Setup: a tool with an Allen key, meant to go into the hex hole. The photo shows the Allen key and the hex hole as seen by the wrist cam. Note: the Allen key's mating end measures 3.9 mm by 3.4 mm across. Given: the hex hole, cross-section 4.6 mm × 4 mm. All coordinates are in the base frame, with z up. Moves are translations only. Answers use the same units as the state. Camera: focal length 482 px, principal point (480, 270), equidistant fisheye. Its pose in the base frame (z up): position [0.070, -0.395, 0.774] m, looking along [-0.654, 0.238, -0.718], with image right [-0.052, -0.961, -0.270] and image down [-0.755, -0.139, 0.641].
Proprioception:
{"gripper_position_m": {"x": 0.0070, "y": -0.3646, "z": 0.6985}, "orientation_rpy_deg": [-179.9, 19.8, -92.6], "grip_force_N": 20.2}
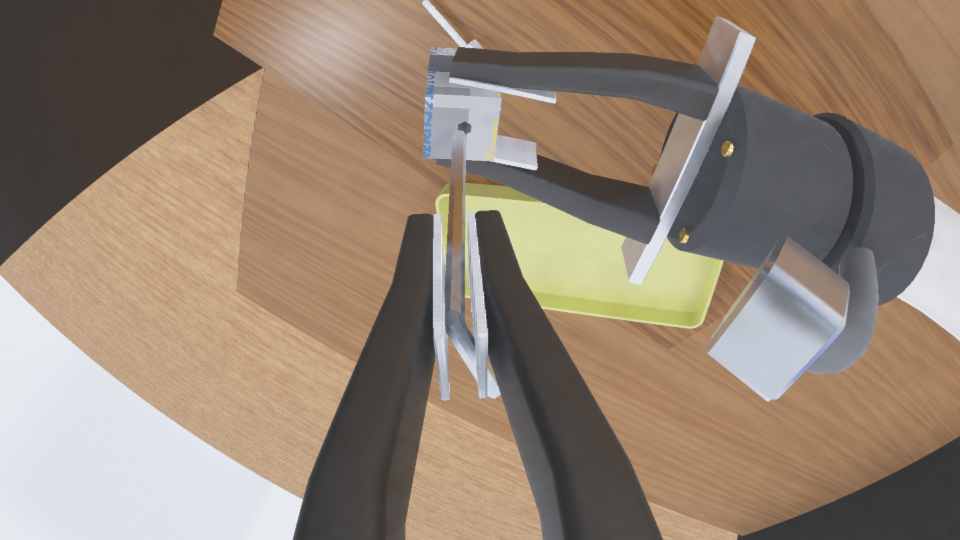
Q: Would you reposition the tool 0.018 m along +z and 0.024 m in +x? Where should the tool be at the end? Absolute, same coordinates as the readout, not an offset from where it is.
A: {"x": 0.0310, "y": -0.3646, "z": 0.7165}
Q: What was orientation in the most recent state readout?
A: [-179.9, 19.8, -92.6]
